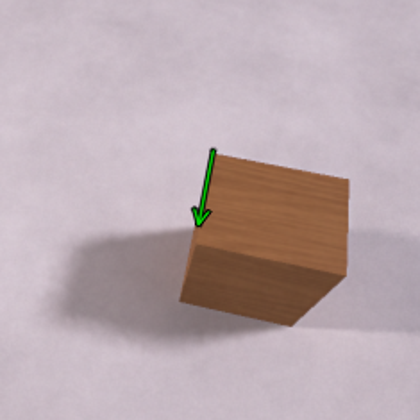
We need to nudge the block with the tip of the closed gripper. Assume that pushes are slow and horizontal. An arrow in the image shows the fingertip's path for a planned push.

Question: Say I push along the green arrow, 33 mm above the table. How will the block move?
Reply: It slides, and turns counterclockwise by about 30° (seen from above).
